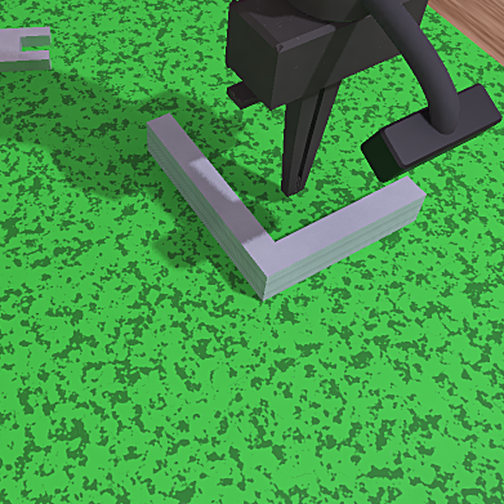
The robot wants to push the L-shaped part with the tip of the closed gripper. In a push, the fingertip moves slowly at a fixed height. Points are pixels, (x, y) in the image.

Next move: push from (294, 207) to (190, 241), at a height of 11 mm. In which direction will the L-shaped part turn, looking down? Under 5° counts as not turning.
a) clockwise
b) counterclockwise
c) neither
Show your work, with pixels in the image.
In the image, it goes mostly left.
The center of mass is at (269, 213).
The push's line passes through the center of mass.
Pushing left, through the center of mass, slides it with almost no turn.
Answer: c
